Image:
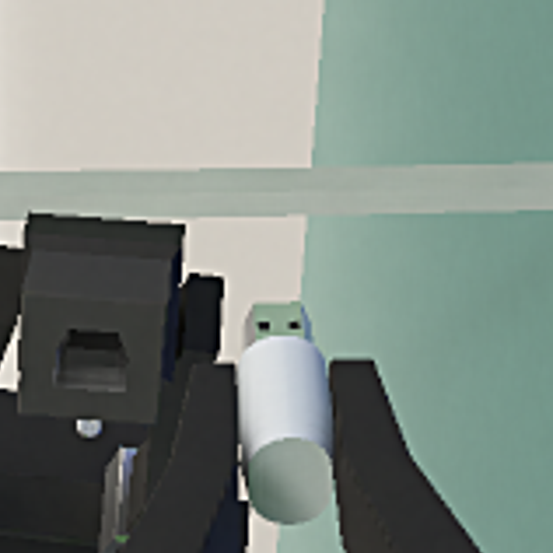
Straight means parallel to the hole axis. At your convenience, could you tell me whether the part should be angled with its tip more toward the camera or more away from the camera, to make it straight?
Away

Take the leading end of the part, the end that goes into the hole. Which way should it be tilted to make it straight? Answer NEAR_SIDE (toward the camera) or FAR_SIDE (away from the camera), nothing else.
FAR_SIDE

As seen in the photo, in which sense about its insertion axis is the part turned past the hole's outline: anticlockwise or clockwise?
anticlockwise

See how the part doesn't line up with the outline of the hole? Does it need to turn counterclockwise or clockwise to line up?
clockwise

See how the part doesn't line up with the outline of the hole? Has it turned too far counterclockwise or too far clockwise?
counterclockwise

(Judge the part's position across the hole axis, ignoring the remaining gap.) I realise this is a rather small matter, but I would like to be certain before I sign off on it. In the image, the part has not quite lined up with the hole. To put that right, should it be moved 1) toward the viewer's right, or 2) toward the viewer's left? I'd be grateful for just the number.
2

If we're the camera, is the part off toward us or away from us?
toward us
